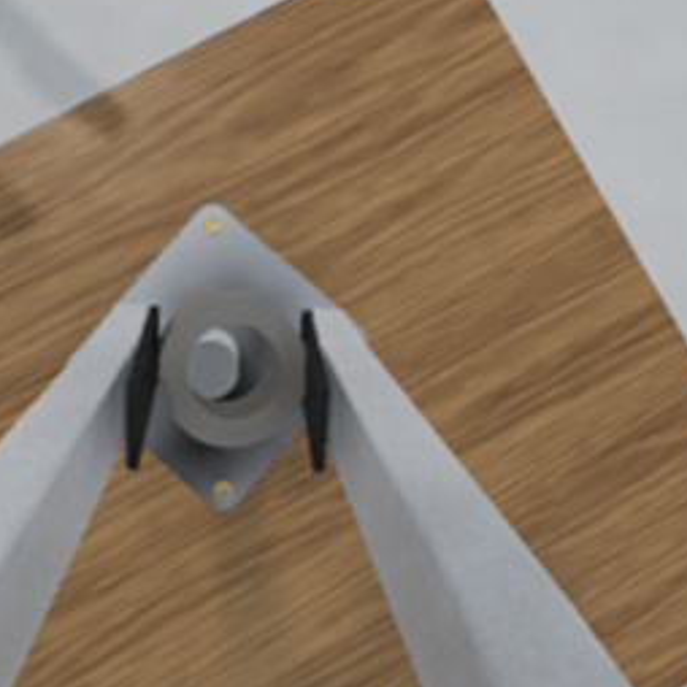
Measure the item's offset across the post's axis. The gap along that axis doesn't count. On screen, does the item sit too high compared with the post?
Yes
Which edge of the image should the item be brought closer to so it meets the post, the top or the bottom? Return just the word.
bottom
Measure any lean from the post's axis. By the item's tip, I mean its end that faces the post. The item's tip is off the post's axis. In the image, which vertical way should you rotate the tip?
Down
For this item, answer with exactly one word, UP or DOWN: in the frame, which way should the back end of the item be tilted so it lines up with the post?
UP
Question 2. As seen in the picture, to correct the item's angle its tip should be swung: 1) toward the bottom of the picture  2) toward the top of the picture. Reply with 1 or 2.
1
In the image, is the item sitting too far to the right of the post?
Yes
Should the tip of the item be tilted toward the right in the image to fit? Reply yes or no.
yes
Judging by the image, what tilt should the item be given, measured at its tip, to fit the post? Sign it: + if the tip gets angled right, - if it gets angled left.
7.1°
